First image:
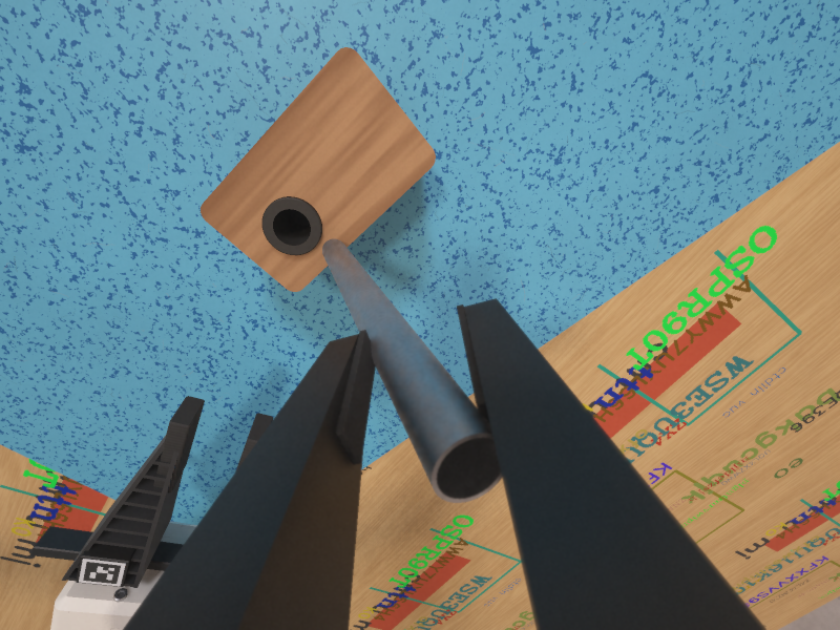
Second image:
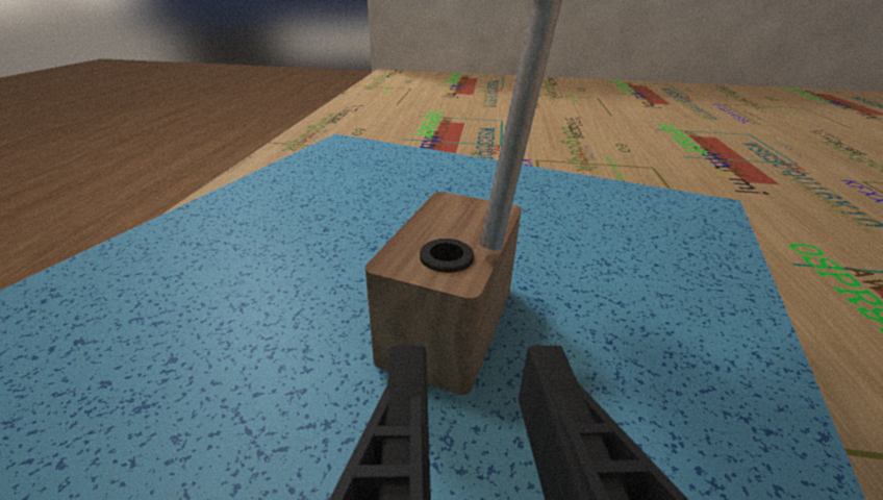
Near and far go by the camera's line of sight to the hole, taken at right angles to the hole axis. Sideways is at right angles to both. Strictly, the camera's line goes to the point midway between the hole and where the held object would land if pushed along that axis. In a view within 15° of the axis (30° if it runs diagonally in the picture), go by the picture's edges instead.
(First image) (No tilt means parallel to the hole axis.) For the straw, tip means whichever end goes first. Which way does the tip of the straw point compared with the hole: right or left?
Left

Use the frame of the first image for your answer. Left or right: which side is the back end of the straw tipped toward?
Right

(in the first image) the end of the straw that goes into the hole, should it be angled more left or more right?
right

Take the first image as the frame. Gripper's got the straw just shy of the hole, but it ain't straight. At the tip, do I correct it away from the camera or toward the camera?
Toward

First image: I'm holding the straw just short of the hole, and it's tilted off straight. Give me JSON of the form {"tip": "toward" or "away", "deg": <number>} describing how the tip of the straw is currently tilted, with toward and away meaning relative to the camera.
{"tip": "away", "deg": 11.5}

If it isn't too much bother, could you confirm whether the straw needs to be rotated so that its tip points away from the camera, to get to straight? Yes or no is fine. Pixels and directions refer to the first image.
No

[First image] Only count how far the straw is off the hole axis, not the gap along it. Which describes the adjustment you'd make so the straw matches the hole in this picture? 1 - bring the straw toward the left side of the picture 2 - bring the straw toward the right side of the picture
1

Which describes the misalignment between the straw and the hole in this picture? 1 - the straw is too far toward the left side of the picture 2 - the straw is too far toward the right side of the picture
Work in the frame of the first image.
2
